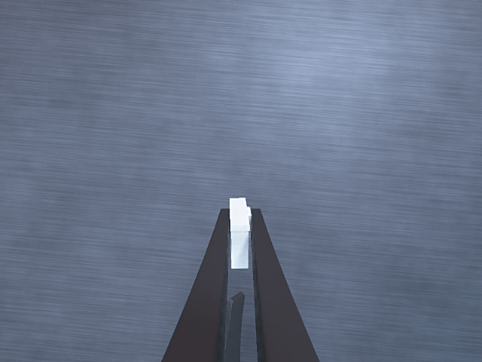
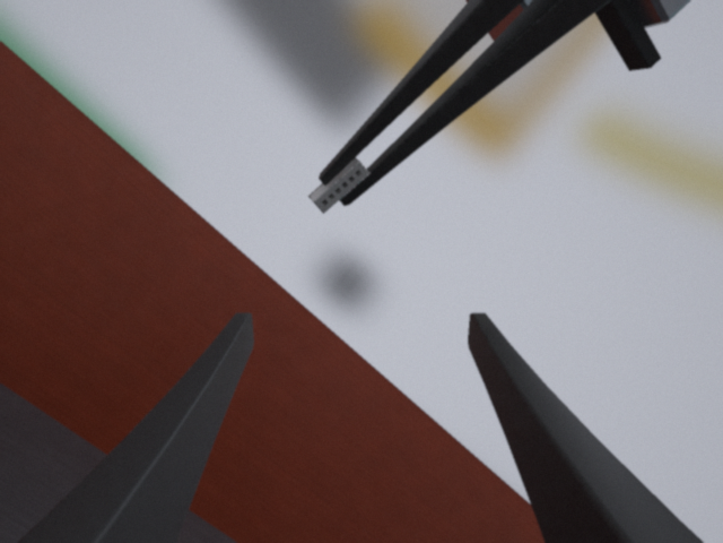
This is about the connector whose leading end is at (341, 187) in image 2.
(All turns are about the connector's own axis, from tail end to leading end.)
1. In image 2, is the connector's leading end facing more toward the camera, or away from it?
Toward
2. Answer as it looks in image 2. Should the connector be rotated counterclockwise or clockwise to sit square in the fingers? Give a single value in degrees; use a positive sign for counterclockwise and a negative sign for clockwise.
+3
